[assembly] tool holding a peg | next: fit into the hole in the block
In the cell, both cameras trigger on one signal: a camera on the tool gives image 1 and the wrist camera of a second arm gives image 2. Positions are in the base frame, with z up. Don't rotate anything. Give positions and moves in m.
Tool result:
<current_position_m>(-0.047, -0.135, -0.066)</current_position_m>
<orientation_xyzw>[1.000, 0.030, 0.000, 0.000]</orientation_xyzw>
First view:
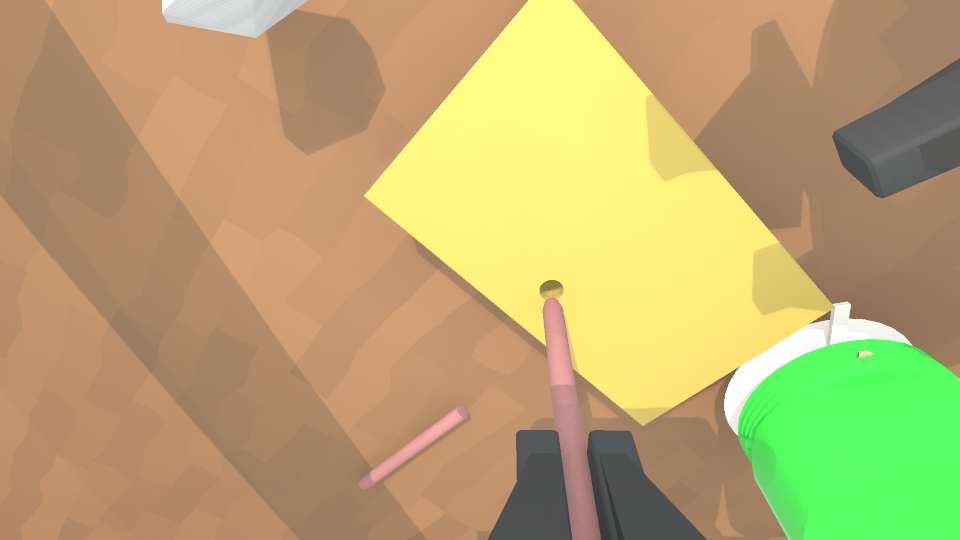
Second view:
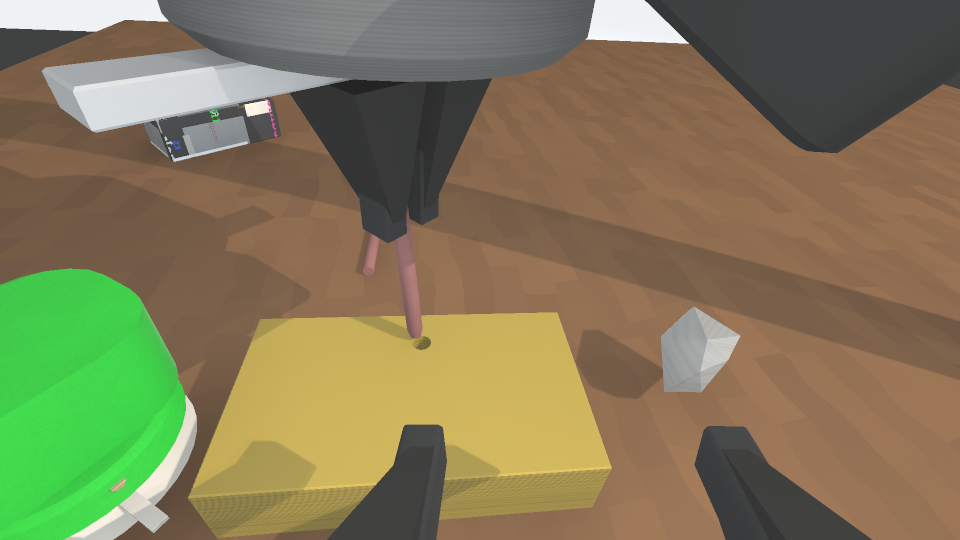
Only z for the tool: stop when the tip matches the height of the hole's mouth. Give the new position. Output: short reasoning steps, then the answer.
Now at (-0.047, -0.135, -0.066)
Move by (0.000, 0.000, -0.002)
x: -0.047 + 0.000 = -0.047
y: -0.135 + 0.000 = -0.135
z: -0.066 - 0.002 = -0.068
Answer: (-0.047, -0.135, -0.068)
